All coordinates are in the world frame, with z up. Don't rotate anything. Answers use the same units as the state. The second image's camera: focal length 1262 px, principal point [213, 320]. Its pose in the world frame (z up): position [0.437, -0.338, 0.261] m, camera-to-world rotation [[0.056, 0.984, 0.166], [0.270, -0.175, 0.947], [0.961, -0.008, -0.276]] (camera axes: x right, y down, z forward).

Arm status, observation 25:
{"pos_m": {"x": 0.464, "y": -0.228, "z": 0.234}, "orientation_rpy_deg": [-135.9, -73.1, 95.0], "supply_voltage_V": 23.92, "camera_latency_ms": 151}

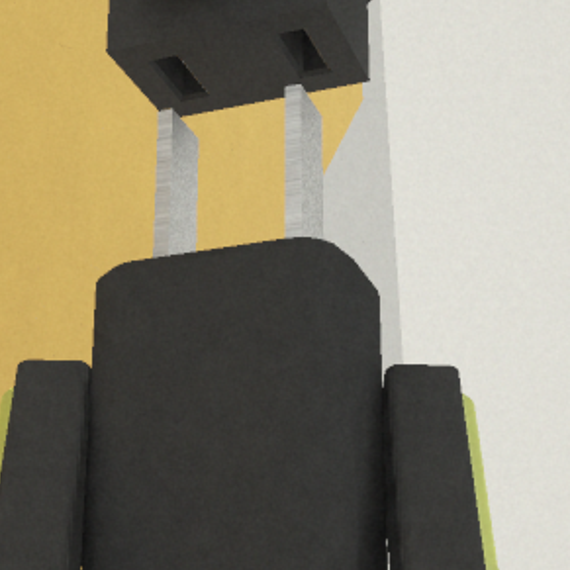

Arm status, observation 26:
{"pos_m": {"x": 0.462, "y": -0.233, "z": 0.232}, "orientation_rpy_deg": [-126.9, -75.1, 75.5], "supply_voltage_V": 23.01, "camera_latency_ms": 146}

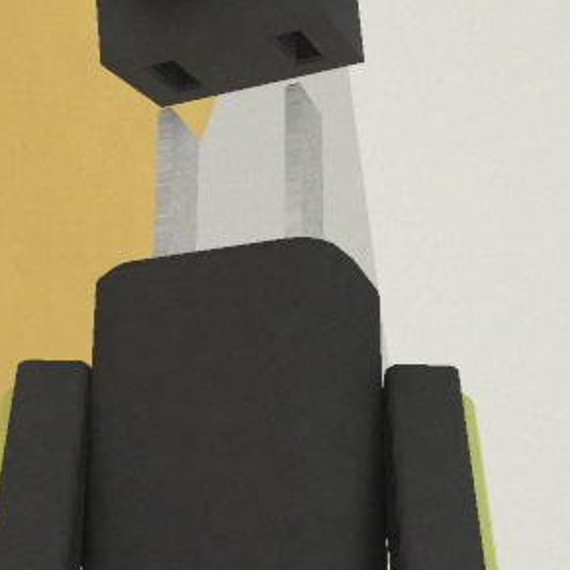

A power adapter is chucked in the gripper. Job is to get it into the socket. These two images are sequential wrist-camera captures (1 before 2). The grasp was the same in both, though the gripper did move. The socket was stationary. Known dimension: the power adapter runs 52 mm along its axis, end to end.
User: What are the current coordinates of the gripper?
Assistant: {"x": 0.462, "y": -0.233, "z": 0.232}

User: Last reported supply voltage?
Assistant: 23.01 V

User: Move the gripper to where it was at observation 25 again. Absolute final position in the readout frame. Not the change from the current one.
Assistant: {"x": 0.464, "y": -0.228, "z": 0.234}
